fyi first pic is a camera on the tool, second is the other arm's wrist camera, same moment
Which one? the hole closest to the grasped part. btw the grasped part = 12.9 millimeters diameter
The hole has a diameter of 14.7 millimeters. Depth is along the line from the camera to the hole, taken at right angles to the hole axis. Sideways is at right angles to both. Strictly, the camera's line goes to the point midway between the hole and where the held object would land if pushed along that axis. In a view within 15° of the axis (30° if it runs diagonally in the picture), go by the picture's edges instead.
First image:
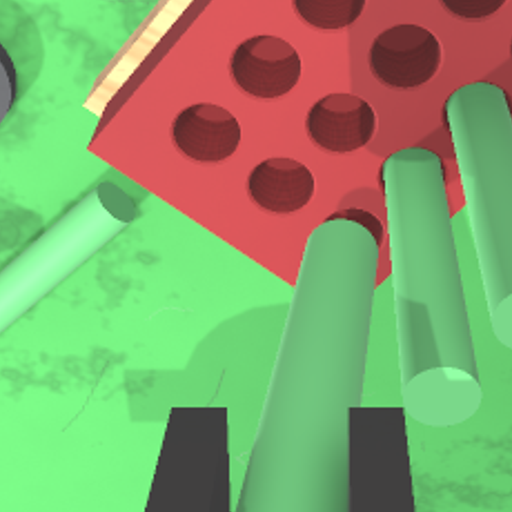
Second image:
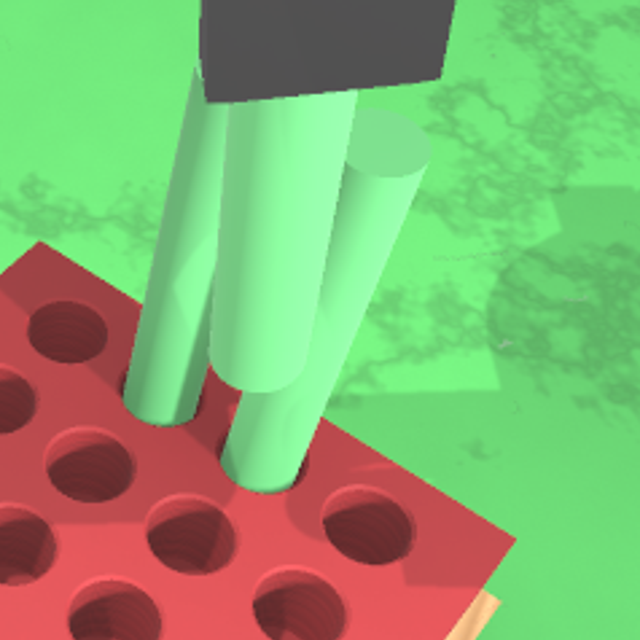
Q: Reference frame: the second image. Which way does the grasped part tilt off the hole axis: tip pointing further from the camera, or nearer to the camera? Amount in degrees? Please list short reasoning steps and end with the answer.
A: Tip at [257, 352]
30 mm back along its center line: [277, 203]
If it were straight, that would be at [314, 184]
The difference has a component of 25.2 px nearer to the camera
At about 5.98 px/mm, that's 25.2 / 5.98 = 4.2 mm
Its rear end leans asin(4.2 / 30) = 8° that way, so its tip points further from the camera
Answer: Further, 8°
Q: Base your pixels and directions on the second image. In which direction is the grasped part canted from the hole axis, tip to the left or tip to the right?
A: Right
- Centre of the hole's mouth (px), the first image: [341, 124]
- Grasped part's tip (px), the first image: [341, 252]
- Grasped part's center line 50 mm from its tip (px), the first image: [308, 428]
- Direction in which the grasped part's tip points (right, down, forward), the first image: [0.09, -0.33, 0.94]
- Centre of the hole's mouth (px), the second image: [191, 533]
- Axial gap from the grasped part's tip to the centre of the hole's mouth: 46.0 mm
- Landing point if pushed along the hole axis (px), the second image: [196, 535]
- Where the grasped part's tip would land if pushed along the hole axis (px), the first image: [340, 127]
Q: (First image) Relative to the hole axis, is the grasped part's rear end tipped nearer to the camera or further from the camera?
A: Nearer
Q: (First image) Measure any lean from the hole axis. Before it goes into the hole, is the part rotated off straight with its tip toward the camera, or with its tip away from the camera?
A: It's rotated with its tip away from the camera.
